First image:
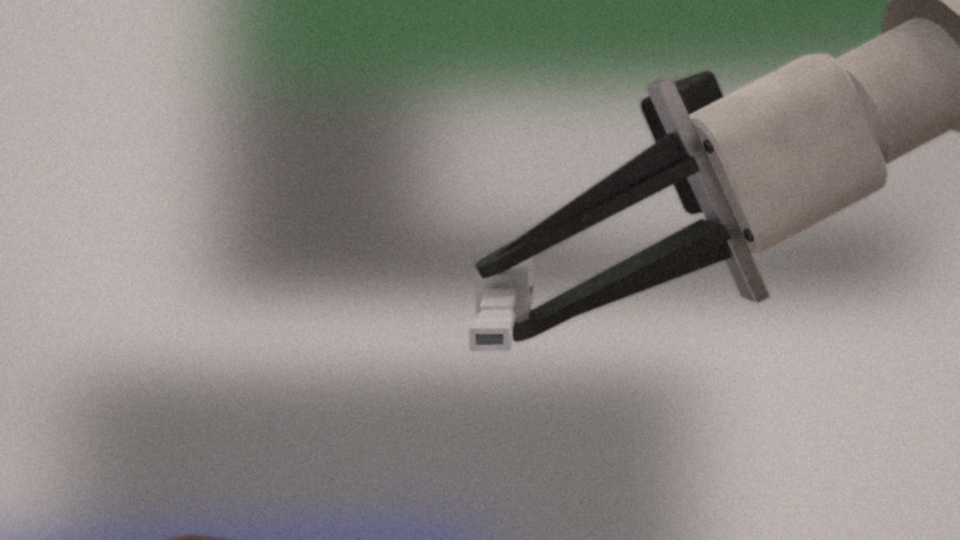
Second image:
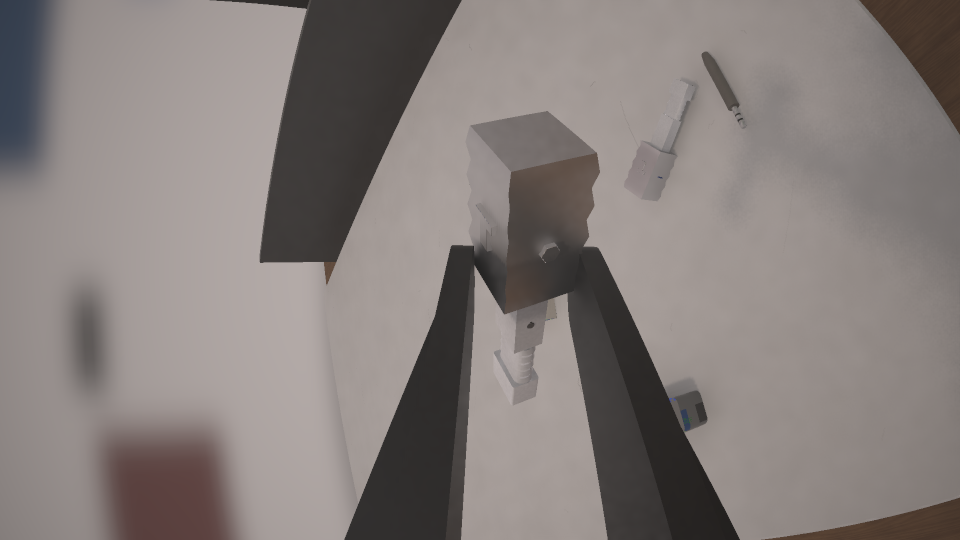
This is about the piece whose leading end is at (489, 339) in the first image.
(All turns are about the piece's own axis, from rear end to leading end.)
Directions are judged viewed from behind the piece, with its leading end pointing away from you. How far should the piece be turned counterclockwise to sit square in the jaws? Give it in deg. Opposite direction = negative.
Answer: -24
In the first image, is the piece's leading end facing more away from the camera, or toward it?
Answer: toward
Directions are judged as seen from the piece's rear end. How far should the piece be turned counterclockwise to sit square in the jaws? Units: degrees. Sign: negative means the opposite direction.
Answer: -24
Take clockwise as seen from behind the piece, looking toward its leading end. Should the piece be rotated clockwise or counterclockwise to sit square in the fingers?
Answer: clockwise
